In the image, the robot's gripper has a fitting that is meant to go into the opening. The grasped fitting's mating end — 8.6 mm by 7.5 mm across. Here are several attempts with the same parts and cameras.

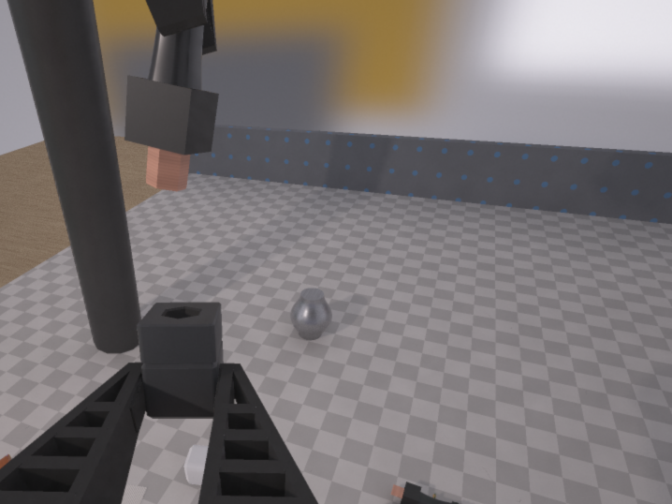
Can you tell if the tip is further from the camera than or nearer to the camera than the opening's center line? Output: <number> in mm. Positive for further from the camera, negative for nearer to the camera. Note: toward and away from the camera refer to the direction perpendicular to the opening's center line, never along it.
0.3

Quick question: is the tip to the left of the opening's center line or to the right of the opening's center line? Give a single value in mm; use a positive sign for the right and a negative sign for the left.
-1.4

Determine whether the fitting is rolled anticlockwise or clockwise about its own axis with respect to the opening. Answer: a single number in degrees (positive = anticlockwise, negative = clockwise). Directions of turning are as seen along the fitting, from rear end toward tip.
-16

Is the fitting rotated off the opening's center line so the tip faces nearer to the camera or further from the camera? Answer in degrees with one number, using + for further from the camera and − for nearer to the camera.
11
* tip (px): (166, 186)
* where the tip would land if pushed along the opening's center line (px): (175, 312)

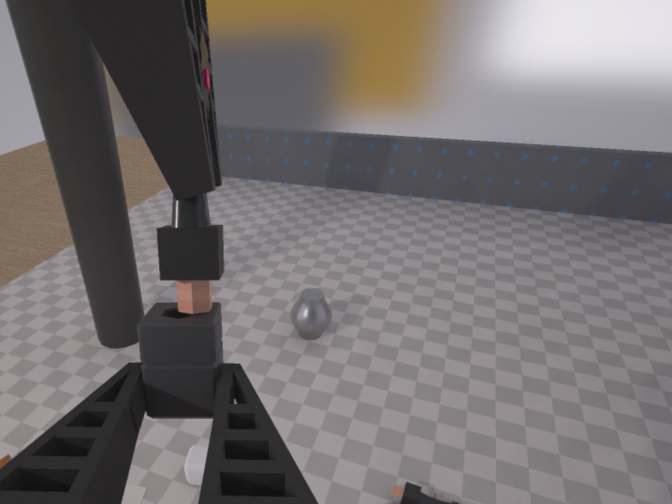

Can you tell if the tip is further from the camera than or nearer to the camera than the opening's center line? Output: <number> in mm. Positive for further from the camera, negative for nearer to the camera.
0.4

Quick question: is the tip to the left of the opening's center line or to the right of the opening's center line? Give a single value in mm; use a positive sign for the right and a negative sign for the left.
3.2

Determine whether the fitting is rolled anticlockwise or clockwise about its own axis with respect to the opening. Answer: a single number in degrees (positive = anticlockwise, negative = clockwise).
0

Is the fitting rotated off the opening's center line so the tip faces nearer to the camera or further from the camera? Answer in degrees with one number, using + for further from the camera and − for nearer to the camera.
-3
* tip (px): (195, 309)
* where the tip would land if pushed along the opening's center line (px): (195, 311)

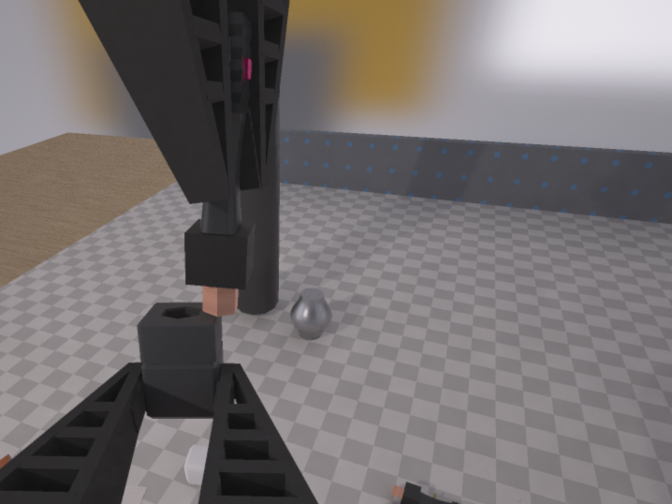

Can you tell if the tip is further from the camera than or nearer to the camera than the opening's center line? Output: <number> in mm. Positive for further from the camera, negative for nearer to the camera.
-1.4

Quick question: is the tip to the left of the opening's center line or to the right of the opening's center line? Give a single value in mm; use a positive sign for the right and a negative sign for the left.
9.1

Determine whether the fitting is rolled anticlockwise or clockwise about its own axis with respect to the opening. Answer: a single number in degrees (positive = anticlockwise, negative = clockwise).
-6

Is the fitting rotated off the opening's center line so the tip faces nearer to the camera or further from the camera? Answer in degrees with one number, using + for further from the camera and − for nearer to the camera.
8
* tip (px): (220, 309)
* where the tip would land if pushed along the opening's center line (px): (220, 312)

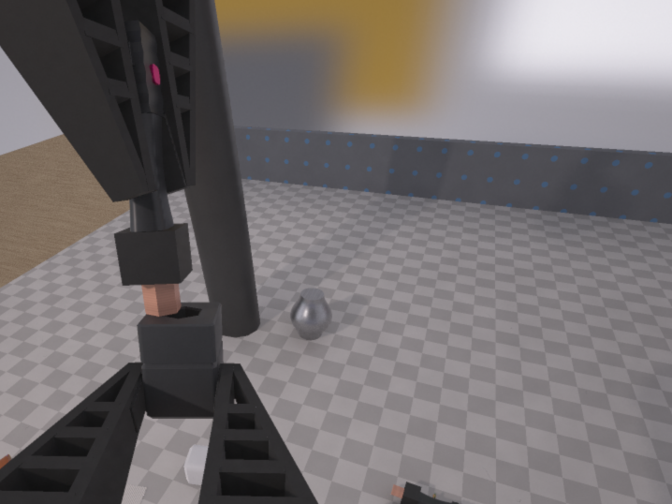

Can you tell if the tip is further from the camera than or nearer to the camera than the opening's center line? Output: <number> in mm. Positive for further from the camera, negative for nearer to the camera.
1.0

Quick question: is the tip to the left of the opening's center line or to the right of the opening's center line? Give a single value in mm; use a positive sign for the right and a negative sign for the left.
-4.2

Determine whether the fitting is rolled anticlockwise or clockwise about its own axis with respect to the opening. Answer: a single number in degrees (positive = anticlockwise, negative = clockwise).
-3

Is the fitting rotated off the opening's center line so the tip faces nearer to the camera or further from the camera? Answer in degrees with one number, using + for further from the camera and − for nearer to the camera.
1
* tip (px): (163, 310)
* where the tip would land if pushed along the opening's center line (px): (163, 312)

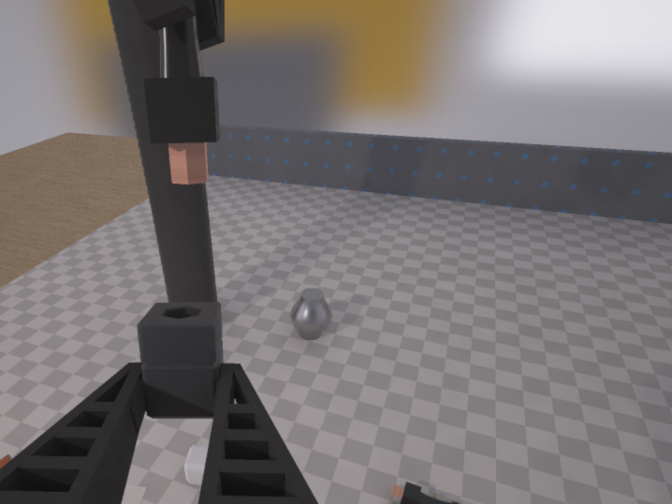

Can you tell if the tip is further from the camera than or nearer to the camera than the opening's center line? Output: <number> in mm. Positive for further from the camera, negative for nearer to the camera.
1.5

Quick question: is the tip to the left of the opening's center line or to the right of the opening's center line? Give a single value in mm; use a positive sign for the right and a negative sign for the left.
3.8

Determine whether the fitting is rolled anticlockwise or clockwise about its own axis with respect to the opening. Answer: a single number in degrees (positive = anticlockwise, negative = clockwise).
2

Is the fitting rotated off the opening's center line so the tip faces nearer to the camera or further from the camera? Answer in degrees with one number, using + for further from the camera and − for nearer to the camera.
7
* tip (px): (190, 181)
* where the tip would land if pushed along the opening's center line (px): (197, 309)

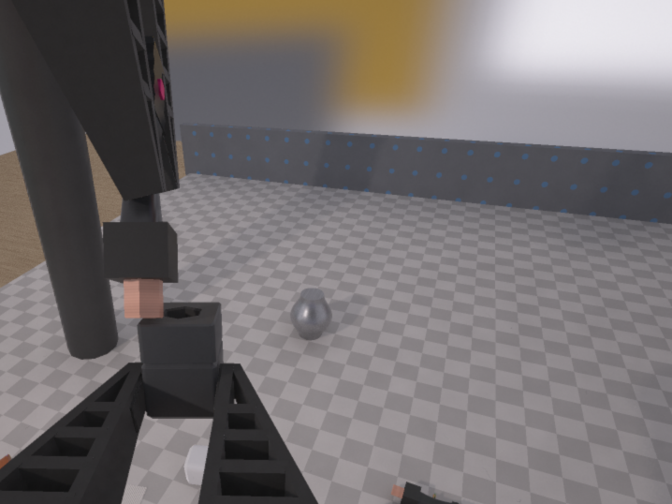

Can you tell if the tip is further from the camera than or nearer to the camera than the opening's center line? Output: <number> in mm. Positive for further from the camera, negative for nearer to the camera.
-6.9

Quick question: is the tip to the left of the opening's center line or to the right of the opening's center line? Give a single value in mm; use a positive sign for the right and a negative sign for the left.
-8.4

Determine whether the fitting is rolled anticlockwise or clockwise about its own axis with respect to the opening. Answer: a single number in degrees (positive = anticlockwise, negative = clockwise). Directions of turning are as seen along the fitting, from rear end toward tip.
3

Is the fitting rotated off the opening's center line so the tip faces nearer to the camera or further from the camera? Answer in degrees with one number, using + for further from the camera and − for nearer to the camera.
-17
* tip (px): (144, 317)
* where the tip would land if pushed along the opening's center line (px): (145, 324)

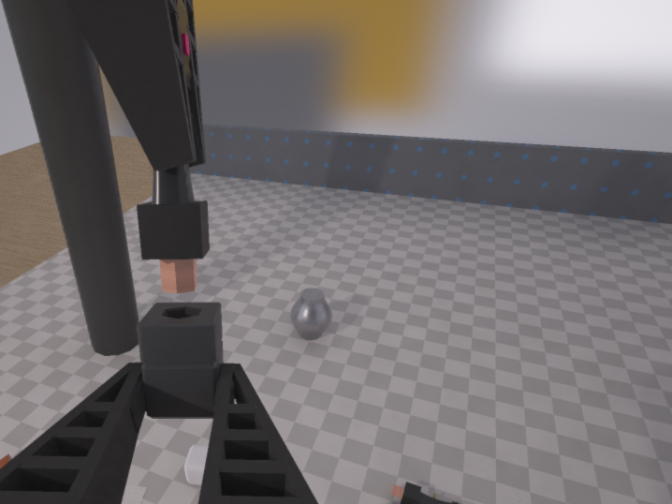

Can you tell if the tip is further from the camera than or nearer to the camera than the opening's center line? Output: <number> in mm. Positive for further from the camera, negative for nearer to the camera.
0.0

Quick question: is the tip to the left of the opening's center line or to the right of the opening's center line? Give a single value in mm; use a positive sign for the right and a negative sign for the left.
0.0

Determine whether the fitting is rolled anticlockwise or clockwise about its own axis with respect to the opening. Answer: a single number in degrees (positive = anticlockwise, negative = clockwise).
0

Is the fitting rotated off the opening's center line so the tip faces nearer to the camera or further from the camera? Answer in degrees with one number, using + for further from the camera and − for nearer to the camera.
0
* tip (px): (180, 289)
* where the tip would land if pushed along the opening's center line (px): (181, 312)

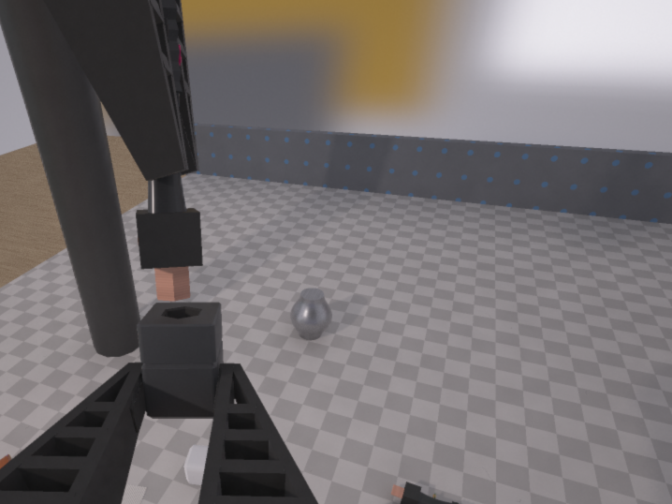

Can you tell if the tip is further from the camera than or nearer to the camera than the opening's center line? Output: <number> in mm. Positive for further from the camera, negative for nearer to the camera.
-0.2

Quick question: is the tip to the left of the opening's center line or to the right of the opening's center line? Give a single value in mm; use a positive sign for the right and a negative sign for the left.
-1.7

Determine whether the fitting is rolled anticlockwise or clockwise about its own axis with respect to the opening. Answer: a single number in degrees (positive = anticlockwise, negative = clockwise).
14

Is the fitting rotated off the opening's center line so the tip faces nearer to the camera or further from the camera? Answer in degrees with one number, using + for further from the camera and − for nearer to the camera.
0
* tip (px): (173, 296)
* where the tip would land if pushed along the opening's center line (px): (174, 313)
